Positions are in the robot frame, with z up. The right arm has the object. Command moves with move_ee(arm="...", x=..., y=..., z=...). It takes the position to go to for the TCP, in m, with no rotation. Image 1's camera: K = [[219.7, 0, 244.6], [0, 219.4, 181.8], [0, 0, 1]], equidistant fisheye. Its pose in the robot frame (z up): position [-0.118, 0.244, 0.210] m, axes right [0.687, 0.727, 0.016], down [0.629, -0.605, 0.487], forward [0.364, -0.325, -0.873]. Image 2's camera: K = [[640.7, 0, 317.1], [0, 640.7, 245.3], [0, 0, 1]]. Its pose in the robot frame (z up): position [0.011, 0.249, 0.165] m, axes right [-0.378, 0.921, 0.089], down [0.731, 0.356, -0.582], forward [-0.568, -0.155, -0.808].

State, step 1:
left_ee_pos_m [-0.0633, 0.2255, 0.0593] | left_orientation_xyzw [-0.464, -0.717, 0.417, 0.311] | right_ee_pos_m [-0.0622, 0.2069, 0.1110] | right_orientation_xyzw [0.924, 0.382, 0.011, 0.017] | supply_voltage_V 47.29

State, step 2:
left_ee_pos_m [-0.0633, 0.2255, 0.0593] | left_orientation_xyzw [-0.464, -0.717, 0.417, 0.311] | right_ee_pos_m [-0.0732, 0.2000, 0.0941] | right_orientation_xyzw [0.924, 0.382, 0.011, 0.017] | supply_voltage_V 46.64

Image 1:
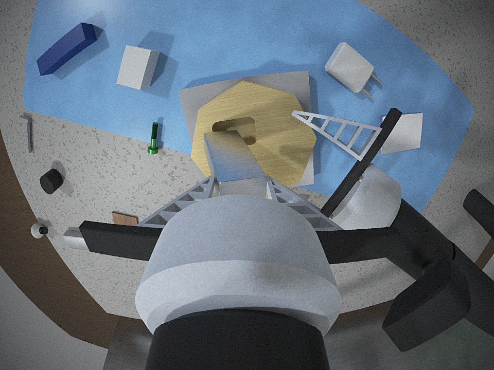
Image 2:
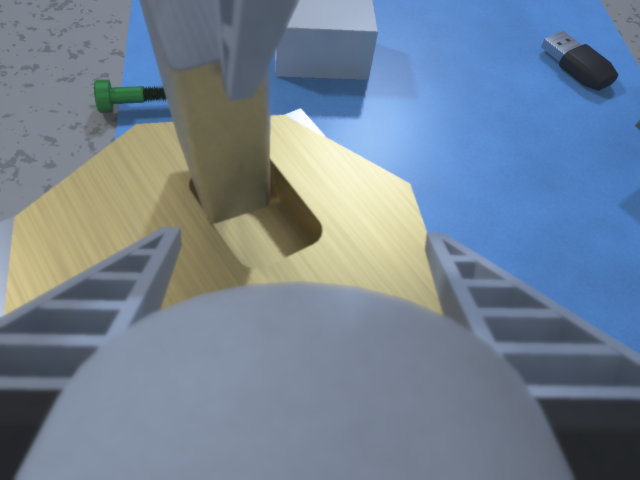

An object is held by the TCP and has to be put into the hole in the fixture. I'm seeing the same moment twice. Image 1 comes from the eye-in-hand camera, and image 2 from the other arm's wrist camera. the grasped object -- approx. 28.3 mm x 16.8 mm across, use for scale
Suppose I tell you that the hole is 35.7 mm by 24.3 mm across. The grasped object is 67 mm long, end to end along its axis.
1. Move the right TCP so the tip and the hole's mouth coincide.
move_ee(arm="right", x=-0.0689, y=0.2113, z=0.0894)
